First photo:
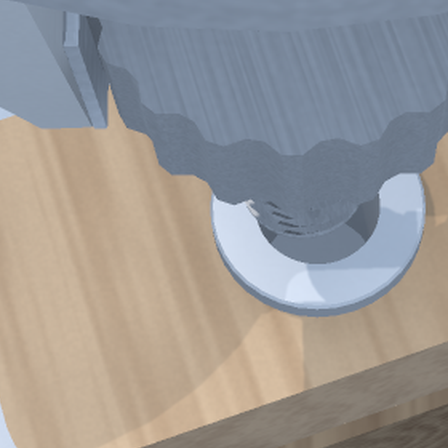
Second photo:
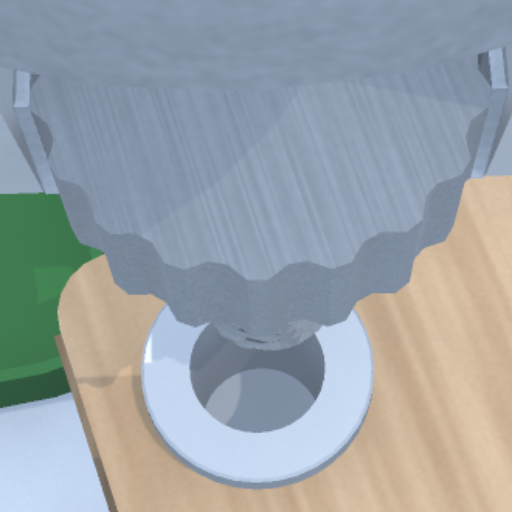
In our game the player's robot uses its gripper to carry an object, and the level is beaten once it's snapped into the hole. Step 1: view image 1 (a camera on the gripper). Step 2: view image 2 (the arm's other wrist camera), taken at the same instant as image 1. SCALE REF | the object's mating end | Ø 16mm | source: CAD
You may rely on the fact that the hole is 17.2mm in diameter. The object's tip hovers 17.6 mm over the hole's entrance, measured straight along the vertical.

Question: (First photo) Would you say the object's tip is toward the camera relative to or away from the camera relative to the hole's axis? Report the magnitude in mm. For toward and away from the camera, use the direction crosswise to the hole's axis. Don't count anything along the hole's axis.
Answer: toward, 3.8 mm
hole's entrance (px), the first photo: (317, 205)
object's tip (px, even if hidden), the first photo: (302, 182)
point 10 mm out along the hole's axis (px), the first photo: (317, 177)
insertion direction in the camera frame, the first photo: [0.04, 0.35, 0.94]
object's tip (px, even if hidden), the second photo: (268, 289)
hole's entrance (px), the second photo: (257, 367)
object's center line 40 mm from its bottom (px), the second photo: (261, 132)
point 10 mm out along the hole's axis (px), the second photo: (255, 341)
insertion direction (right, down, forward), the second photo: [0.04, 0.35, 0.94]
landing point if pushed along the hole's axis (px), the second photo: (270, 338)
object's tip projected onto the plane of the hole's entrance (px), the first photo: (305, 231)
